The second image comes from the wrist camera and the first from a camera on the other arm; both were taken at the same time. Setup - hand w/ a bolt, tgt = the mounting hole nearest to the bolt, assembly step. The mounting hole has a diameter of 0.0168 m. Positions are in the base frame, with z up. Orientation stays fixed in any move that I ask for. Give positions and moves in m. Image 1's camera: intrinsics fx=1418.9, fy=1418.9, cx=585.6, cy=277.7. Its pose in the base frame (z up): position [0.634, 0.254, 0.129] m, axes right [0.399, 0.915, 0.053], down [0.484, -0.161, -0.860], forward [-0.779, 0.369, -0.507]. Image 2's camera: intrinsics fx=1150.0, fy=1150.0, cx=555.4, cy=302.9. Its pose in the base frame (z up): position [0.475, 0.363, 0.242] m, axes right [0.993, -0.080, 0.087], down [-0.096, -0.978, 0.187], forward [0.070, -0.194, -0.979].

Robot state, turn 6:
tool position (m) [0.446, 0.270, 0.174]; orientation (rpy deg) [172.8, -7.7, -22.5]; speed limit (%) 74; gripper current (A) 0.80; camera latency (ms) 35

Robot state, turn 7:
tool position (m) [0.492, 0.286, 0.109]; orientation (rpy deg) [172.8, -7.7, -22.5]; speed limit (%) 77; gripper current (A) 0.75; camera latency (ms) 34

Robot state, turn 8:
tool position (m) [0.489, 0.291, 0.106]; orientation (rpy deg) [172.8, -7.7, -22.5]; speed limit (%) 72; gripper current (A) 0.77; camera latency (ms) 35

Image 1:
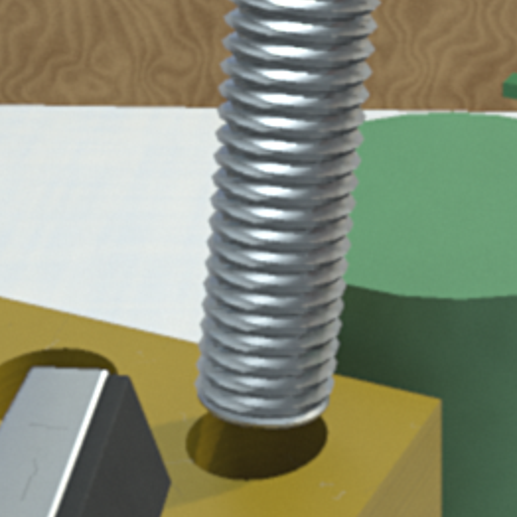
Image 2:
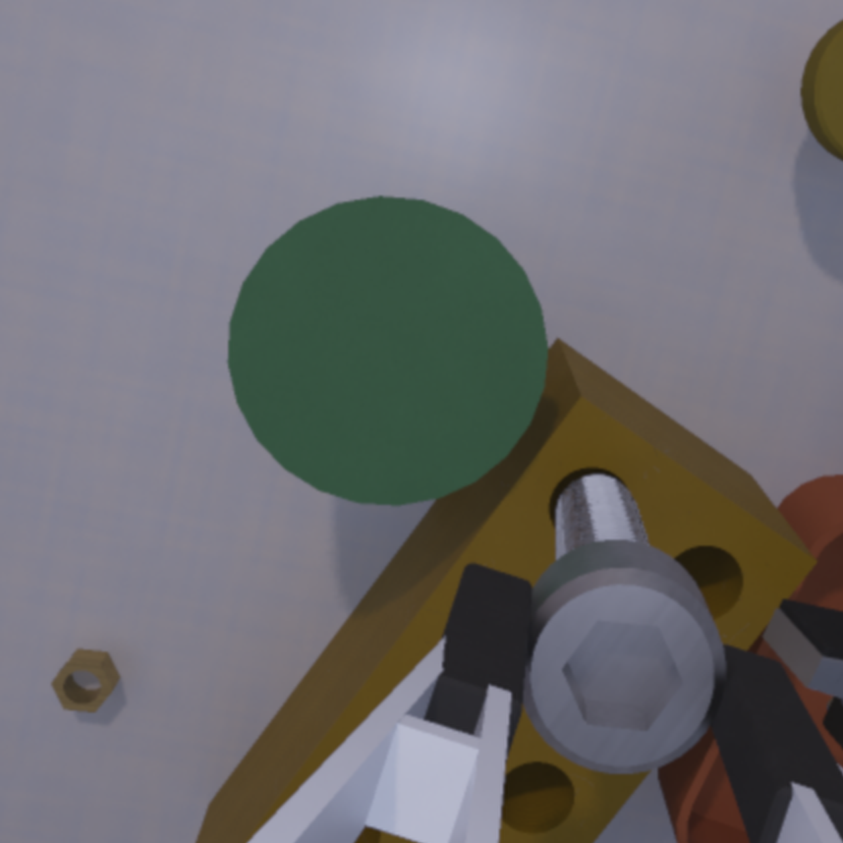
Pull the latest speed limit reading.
72%
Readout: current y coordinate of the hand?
0.291 m
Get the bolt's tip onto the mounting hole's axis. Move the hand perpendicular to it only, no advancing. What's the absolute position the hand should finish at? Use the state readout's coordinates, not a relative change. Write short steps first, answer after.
Now at [0.489, 0.291, 0.106]
Move by [-0.001, -0.001, 0.000]
x: 0.489 - 0.001 = 0.488
y: 0.291 - 0.001 = 0.290
z: 0.106 + 0.000 = 0.106
Answer: [0.488, 0.290, 0.106]
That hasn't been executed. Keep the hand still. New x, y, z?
[0.489, 0.291, 0.106]
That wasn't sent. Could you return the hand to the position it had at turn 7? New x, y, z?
[0.492, 0.286, 0.109]
